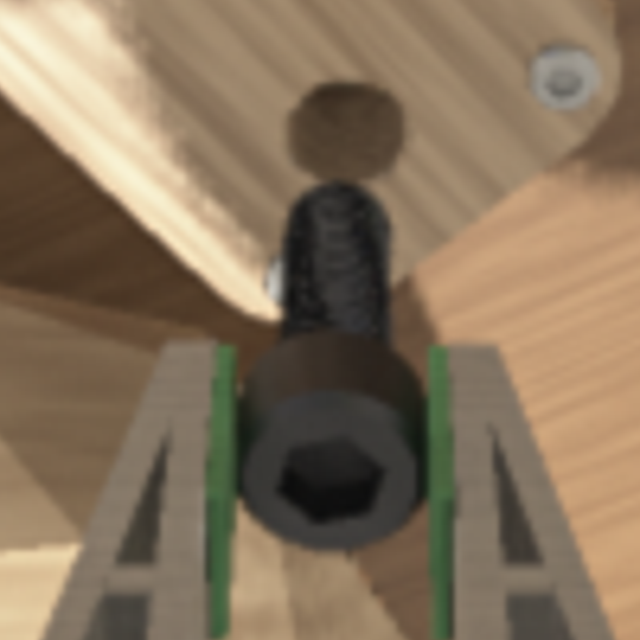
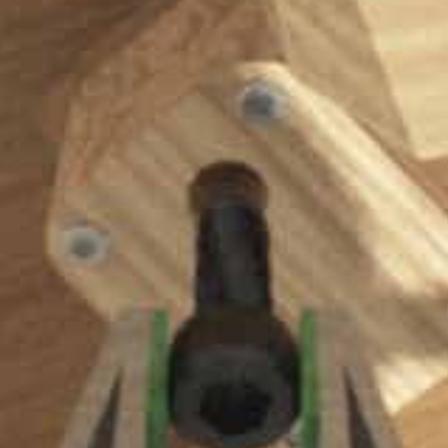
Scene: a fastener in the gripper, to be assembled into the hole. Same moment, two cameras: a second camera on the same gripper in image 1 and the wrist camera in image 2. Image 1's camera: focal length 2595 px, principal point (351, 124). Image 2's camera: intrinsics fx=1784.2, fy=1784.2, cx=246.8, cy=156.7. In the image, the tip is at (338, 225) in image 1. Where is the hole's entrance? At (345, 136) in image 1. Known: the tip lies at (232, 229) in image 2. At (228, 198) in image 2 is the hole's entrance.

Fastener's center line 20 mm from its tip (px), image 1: (333, 379)
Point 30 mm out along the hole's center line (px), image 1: (345, 355)
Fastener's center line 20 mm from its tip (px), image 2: (233, 336)
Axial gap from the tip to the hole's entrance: 10.0 mm
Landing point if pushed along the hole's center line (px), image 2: (233, 183)
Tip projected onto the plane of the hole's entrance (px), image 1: (338, 158)
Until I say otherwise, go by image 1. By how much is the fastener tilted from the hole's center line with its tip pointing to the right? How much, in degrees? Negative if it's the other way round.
1
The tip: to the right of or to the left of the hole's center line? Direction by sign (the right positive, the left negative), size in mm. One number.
-0.5
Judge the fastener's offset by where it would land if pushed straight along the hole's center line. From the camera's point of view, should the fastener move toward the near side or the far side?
Toward the near side.
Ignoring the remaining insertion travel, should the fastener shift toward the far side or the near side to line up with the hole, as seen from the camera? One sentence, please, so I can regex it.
It should shift toward the near side.
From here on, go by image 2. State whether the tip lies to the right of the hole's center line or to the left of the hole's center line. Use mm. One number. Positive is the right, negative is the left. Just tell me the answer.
0.5
